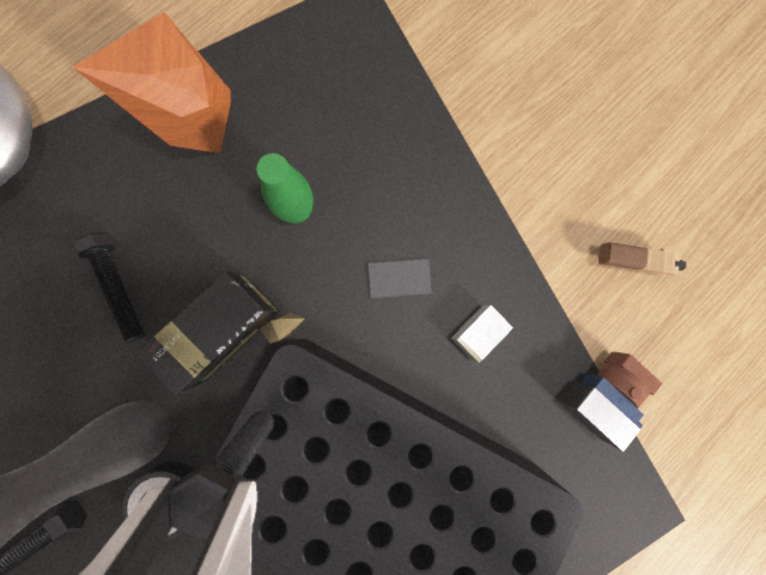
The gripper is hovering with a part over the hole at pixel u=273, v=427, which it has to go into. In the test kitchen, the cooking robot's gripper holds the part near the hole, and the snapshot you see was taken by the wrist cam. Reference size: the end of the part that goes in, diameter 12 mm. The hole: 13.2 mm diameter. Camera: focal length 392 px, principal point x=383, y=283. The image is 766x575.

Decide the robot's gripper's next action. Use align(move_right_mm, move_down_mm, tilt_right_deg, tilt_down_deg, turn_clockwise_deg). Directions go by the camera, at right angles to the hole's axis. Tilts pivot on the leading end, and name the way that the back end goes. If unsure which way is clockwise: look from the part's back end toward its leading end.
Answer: align(2.1, 7.6, 3, -7, 0)

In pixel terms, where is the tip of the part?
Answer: x=261, y=422

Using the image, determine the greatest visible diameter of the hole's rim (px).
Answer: 26 px

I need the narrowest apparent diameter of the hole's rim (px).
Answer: 25 px

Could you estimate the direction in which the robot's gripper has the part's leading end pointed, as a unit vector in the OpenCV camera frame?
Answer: [-0.02, -0.05, 1.00]

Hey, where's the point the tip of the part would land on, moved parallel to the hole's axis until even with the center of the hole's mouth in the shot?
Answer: x=269, y=413

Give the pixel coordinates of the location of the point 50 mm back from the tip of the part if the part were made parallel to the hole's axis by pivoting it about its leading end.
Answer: x=228, y=461
